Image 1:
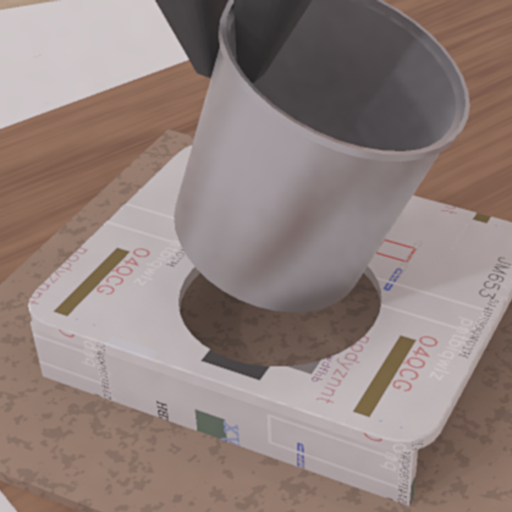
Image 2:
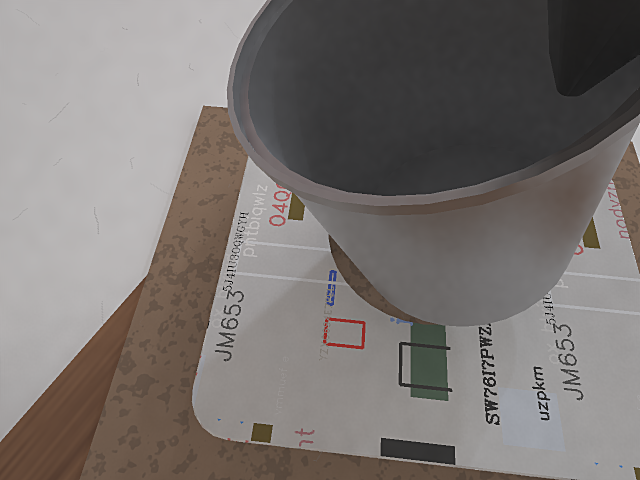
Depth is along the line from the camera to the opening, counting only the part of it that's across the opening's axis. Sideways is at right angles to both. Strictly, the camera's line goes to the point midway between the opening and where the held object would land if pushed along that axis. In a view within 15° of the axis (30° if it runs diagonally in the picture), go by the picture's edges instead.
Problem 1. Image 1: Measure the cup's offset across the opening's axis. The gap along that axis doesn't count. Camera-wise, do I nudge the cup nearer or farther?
nearer
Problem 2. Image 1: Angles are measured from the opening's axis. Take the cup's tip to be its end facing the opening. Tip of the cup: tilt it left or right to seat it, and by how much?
Right by 19°
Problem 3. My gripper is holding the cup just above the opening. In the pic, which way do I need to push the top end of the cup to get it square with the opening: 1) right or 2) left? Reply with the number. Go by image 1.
2
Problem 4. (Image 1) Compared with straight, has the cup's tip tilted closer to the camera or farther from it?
Farther from the camera.
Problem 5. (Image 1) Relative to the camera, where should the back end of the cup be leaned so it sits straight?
Away from the camera
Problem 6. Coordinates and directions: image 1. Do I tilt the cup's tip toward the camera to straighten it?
Yes.
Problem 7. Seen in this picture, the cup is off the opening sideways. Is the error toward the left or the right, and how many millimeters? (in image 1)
Toward the left, 2 mm
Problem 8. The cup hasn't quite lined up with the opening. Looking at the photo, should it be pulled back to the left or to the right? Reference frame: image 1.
It should be pulled back to the right.
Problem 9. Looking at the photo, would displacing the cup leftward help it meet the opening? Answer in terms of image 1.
No
